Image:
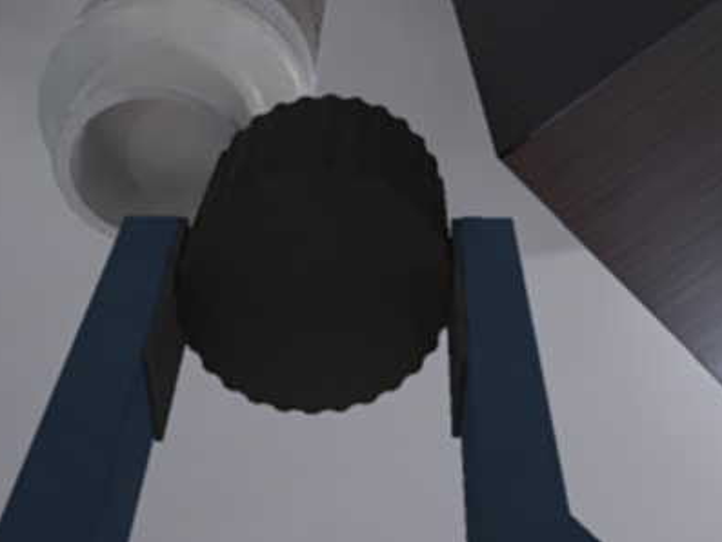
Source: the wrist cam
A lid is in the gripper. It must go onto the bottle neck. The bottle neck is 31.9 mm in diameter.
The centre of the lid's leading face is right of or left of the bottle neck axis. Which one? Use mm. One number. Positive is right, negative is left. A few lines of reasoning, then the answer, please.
Leading end at (327, 204), bottle neck at (152, 169)
Gap along the axis ≈ 6.3 mm
Pushed straight on, it lands at (330, 179)
Its miss has a component of 174.9 px right
Scale that way ≈ 6.2 px/mm
Offset = 174.9 / 6.2 = 28.2 mm
Answer: 28.2

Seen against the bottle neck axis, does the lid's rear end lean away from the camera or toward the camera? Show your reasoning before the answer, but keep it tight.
Leading end at (327, 204)
20 mm back along its center line: (316, 282)
If it were straight, that would be at (318, 296)
The difference has a component of 13.4 px toward the camera
At about 6.03 px/mm, that's 13.4 / 6.03 = 2.2 mm
Its rear end leans asin(2.2 / 20) = 6° that way, so its leading end points away from the camera
Answer: Toward

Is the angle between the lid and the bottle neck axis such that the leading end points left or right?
Right

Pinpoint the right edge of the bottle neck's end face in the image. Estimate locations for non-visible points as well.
(246, 187)

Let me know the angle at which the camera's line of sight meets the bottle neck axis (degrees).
37°

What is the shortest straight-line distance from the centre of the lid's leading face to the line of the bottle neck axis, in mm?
28.6 mm
